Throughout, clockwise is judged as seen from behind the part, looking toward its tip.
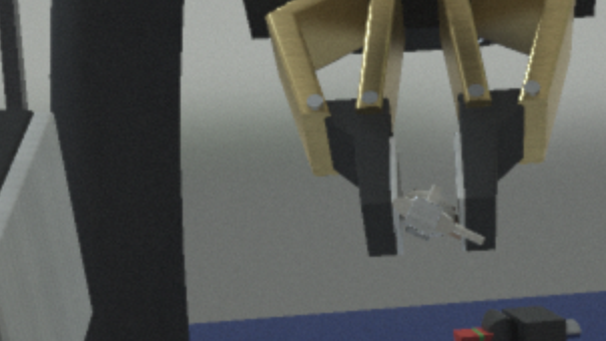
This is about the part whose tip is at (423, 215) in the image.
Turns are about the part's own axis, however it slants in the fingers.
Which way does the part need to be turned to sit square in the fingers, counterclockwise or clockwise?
Clockwise
